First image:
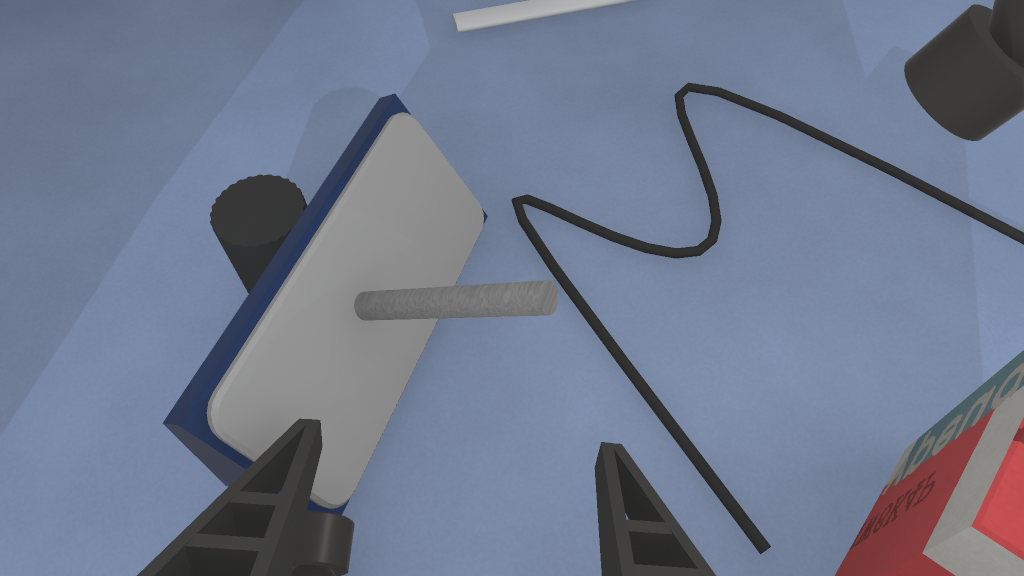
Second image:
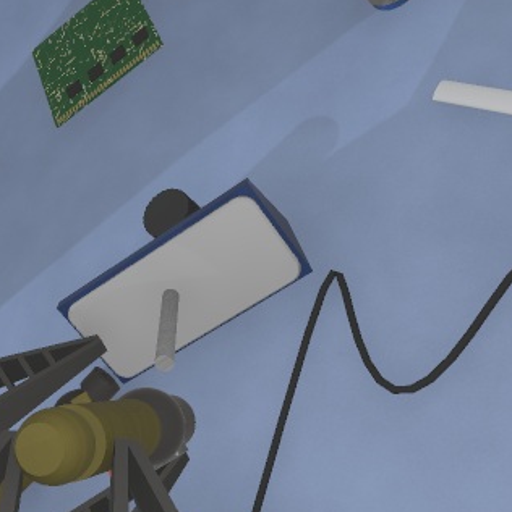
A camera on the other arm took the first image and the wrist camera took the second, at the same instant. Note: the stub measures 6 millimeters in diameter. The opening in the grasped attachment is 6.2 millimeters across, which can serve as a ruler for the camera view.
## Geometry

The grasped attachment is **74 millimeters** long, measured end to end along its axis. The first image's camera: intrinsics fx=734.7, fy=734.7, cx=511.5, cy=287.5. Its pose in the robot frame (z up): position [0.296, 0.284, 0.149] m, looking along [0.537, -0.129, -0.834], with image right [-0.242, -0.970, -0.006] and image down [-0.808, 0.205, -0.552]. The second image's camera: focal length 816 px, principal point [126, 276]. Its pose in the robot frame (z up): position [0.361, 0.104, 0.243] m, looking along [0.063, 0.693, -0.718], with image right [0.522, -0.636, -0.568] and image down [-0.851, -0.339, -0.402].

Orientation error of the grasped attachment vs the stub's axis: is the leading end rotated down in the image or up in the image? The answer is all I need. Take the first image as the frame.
down

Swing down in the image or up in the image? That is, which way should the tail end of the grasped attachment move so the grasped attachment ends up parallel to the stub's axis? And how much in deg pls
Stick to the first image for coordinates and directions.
down, 29 deg

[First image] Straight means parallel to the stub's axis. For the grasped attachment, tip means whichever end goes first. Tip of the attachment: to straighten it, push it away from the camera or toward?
Toward

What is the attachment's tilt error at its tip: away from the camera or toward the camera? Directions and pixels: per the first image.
The tip is off by 20° away from the camera.

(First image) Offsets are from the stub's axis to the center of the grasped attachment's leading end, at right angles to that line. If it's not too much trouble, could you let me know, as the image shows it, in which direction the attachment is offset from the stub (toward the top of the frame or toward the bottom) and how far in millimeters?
Toward the top of the frame, 21.6 mm

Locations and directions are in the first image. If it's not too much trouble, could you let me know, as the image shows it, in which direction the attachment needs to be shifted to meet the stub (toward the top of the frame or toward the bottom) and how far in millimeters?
Toward the bottom of the frame, 21.6 mm
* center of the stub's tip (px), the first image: [548, 297]
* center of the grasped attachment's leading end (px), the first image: [942, 100]
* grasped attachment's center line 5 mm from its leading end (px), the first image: [980, 70]
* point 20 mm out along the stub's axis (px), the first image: [656, 292]
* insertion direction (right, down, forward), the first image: [-0.80, 0.05, 0.60]
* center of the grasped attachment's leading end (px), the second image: [169, 422]
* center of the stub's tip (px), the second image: [164, 363]
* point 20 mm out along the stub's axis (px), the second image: [160, 400]
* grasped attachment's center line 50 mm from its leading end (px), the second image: [95, 437]
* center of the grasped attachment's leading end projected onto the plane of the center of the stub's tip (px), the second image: [178, 303]
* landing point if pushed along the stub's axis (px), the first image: [538, 169]

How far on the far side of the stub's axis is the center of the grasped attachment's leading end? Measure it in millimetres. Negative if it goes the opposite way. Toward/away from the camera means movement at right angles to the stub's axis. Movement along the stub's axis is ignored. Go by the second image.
-21.5

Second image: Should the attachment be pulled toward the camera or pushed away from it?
pushed
